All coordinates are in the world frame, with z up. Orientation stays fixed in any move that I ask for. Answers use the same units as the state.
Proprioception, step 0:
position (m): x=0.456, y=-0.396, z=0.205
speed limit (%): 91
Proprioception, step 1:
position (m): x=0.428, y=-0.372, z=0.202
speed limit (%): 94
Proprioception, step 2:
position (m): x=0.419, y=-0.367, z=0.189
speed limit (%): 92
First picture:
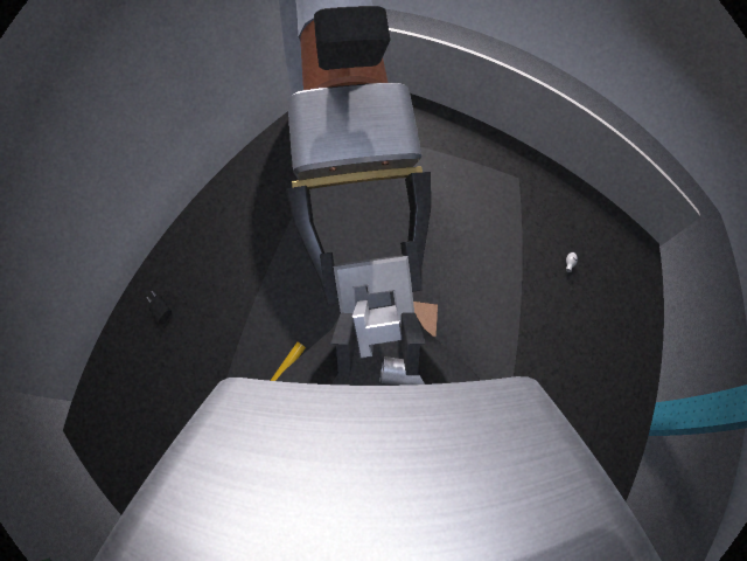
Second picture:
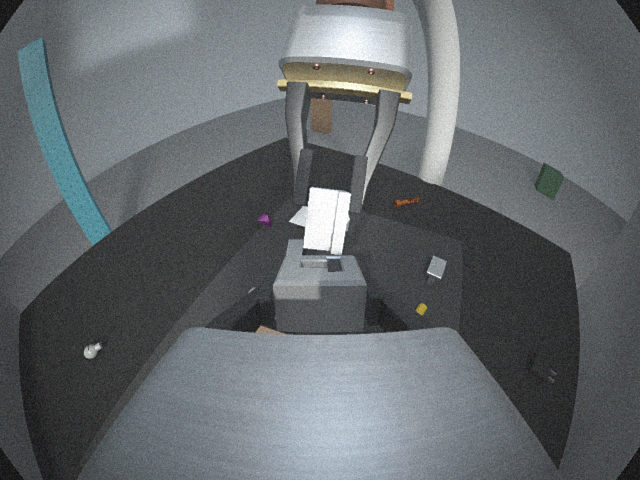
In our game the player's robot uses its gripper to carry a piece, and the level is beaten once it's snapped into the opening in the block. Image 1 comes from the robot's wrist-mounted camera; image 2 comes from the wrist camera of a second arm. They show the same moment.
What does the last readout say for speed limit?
92%
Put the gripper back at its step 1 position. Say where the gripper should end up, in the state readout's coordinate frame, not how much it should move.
x=0.428, y=-0.372, z=0.202
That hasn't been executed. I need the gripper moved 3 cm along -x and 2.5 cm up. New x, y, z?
x=0.389, y=-0.367, z=0.214
